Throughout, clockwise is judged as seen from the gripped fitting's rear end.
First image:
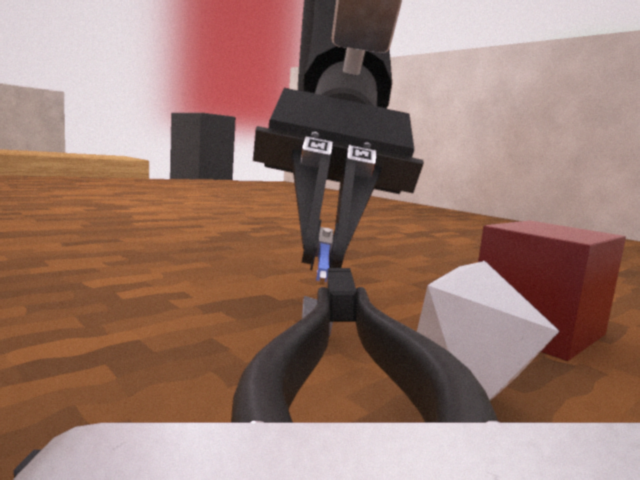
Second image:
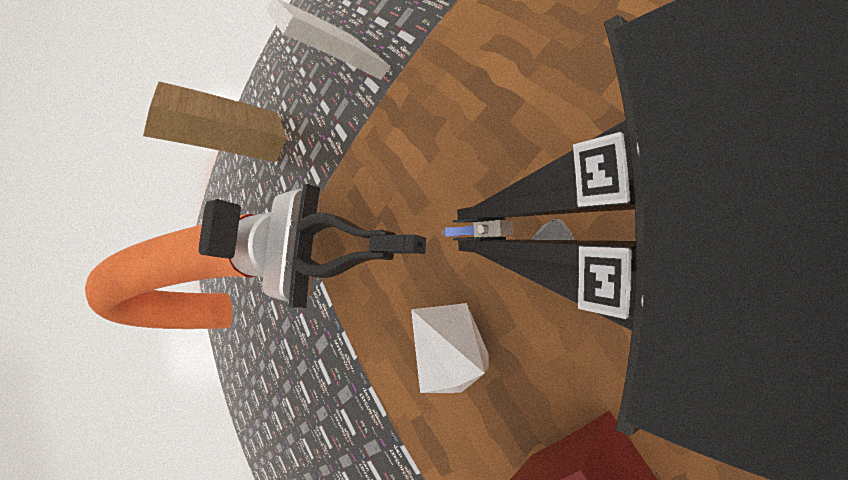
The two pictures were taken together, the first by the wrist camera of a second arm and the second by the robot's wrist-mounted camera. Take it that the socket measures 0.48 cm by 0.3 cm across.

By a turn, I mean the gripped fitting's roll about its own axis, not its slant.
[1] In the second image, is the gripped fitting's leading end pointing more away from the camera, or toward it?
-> Away
